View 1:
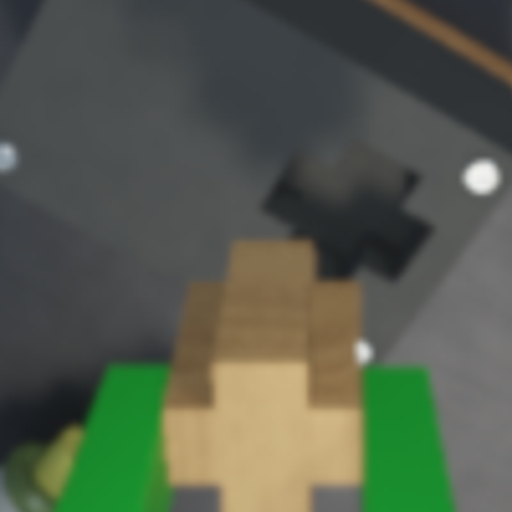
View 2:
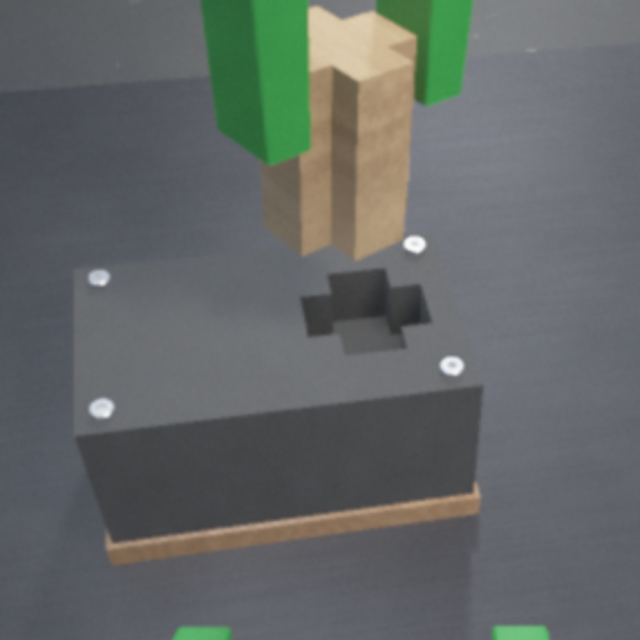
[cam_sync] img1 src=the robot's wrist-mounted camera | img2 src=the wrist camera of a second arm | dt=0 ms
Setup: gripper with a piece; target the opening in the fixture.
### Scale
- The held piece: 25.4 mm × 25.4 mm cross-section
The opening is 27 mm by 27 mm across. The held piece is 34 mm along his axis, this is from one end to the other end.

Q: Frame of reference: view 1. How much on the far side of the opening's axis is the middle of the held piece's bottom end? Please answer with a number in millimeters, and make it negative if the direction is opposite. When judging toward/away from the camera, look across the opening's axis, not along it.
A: 3.9

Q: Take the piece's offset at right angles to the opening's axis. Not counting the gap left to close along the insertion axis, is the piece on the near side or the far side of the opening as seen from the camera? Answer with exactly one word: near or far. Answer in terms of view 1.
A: far

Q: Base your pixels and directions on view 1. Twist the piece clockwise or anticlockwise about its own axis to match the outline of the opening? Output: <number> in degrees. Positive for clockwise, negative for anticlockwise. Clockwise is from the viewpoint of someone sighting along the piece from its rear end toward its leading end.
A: 30.9

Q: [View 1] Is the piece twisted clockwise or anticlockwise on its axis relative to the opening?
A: anticlockwise

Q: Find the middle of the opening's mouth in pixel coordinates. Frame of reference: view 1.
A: [347, 218]

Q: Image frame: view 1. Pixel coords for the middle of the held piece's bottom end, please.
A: [276, 315]

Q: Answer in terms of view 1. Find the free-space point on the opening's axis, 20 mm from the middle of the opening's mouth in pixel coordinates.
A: [337, 276]

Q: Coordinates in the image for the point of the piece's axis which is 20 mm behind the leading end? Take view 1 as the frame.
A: [269, 389]

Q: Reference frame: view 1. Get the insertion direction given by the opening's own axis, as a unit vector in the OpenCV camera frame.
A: [0.07, -0.48, 0.88]

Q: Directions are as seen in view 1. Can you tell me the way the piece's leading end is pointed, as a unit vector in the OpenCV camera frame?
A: [0.00, -0.47, 0.88]

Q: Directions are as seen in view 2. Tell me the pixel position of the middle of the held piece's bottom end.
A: [336, 219]

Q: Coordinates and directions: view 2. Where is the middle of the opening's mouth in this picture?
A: [365, 310]

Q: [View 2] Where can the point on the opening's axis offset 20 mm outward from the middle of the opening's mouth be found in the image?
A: [363, 232]

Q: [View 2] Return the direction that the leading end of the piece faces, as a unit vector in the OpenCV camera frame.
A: [-0.07, 0.66, 0.75]

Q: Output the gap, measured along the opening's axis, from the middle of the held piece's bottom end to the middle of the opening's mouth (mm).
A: 28.5 mm

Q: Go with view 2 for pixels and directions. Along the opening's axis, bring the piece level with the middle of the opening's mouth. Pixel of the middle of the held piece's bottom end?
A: [342, 332]

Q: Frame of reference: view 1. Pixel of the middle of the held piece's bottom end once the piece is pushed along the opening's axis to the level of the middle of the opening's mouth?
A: [297, 229]

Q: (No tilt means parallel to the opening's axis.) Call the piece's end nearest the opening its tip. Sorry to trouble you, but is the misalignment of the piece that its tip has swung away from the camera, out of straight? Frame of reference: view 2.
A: No

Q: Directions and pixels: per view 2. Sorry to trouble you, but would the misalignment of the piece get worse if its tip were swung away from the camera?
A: No

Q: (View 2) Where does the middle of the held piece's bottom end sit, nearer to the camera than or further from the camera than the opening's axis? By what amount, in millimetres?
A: nearer, 7.1 mm

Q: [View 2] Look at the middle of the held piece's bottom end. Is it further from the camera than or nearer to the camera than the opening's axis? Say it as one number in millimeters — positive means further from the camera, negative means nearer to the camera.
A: -7.1
